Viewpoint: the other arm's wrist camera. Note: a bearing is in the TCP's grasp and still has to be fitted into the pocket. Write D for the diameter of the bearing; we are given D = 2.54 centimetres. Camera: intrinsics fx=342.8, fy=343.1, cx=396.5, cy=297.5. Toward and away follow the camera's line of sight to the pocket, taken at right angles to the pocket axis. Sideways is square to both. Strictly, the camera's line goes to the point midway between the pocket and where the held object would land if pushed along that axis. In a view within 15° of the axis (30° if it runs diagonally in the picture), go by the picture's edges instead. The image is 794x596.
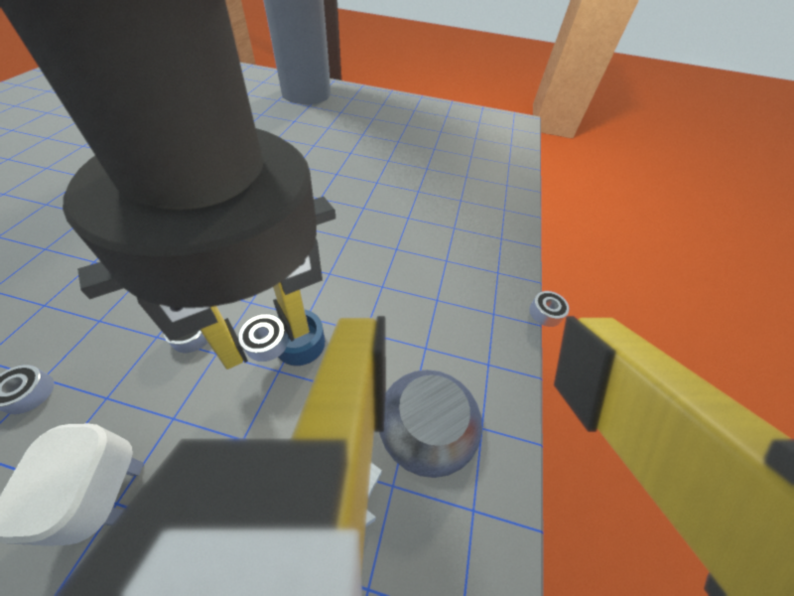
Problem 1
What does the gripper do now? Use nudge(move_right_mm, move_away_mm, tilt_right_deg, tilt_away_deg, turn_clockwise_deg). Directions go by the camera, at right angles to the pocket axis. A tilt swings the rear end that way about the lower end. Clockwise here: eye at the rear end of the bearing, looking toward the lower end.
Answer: nudge(18.9, 4.6, 2, 0, 0)

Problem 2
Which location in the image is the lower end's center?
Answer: (266, 342)

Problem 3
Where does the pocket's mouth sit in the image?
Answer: (296, 329)

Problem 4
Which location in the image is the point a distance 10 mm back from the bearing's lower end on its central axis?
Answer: (262, 334)

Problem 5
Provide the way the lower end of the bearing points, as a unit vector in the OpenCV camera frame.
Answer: [-0.03, 0.59, 0.80]

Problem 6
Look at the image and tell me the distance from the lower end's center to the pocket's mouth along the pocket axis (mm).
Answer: 4.9 mm

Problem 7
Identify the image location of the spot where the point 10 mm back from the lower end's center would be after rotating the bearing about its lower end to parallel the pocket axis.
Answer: (262, 334)

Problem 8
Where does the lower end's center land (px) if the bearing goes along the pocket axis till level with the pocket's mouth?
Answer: (268, 346)
